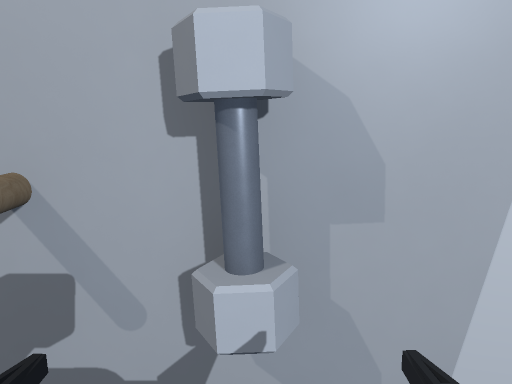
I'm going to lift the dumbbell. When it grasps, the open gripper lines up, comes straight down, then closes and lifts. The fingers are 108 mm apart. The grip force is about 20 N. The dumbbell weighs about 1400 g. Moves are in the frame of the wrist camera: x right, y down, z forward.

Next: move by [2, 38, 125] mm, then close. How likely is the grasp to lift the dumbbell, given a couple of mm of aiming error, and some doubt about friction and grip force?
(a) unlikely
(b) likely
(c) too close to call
a

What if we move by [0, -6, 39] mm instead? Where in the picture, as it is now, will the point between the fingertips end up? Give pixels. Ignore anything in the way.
[232, 303]

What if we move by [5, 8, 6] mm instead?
[243, 378]

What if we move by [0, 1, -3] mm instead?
[223, 369]

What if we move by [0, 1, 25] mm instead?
[230, 332]

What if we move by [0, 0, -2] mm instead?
[224, 363]

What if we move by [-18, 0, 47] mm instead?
[191, 313]

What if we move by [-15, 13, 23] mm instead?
[187, 368]
